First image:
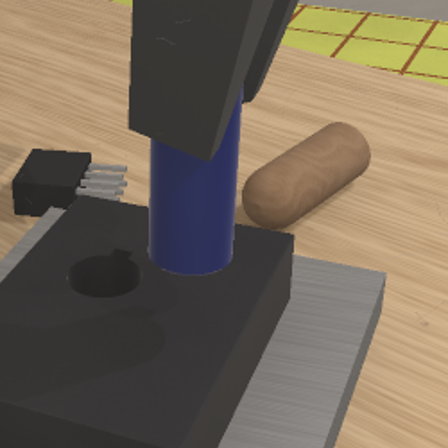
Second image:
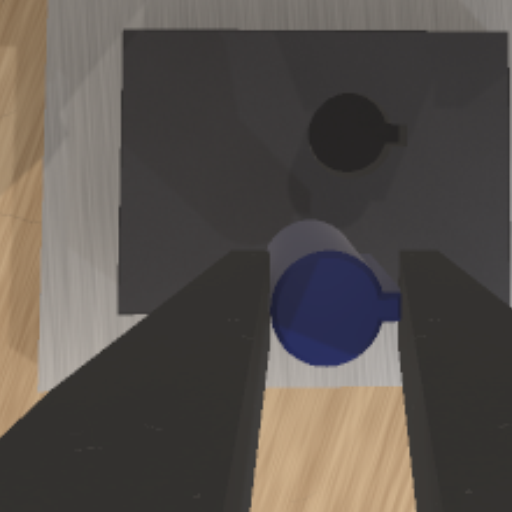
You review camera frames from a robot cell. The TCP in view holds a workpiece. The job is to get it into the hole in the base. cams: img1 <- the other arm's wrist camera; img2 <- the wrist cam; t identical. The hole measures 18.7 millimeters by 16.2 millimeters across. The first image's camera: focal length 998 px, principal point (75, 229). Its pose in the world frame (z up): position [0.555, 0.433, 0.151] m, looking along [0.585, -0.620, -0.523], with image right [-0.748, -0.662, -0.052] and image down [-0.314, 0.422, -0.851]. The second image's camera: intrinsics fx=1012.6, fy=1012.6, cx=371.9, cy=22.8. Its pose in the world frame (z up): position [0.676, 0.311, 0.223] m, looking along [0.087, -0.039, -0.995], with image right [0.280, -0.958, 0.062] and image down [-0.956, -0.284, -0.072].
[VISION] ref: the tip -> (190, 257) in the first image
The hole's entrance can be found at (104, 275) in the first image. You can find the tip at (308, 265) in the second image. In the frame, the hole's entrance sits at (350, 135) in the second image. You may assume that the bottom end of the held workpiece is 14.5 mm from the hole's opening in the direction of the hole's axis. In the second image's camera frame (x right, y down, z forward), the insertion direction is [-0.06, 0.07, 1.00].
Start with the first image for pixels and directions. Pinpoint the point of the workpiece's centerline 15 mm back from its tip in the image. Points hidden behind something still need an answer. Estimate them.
(192, 186)

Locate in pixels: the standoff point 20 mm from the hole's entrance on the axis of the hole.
(100, 194)

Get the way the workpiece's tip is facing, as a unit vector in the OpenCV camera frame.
[0.02, 0.88, 0.47]

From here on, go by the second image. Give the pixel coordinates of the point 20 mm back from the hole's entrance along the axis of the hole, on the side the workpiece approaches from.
(355, 140)

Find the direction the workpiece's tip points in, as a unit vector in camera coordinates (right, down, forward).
[-0.14, 0.07, 0.99]

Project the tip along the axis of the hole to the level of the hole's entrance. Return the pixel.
(308, 252)

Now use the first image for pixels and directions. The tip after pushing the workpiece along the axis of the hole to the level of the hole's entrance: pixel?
(189, 318)

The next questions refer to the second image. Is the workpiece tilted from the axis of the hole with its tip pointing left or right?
Left

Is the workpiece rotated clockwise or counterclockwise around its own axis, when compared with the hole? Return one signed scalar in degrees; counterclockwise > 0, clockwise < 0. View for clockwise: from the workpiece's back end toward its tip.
0.0

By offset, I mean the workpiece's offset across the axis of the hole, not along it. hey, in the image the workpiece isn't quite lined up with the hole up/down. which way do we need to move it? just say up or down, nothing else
up

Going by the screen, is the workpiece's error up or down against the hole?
The error is down on the screen.
